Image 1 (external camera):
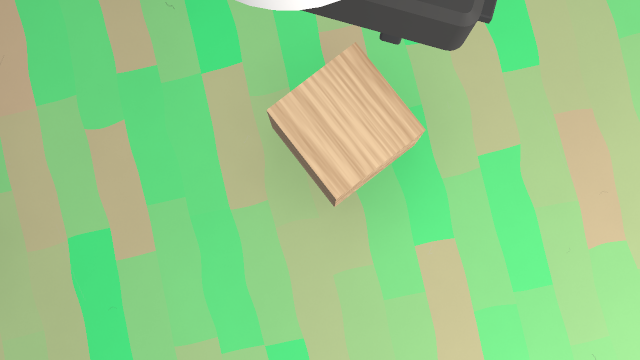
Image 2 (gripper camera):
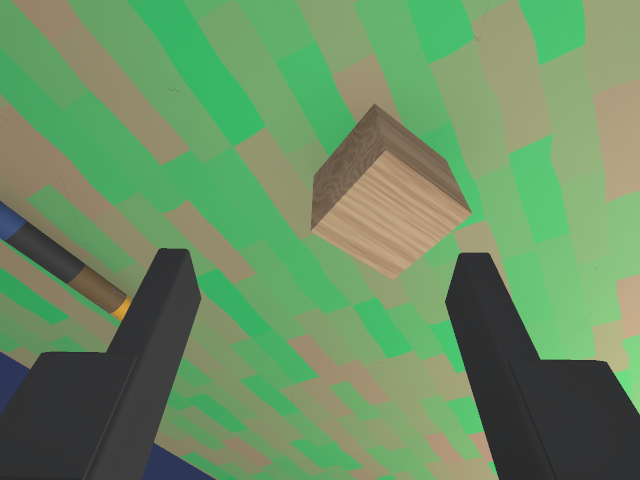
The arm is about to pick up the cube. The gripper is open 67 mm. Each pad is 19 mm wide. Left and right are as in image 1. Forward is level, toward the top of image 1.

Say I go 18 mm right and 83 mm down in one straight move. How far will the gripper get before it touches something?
All the way
